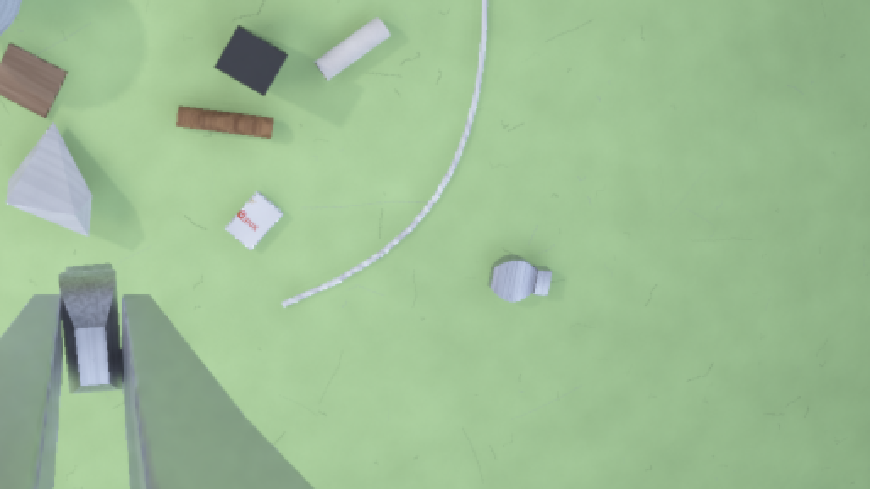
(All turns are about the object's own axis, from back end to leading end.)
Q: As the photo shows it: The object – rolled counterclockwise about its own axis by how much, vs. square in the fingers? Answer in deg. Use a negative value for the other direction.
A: 5
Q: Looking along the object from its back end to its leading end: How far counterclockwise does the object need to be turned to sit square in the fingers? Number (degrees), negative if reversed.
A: -5
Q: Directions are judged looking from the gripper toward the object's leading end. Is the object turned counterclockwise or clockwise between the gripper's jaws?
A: Counterclockwise
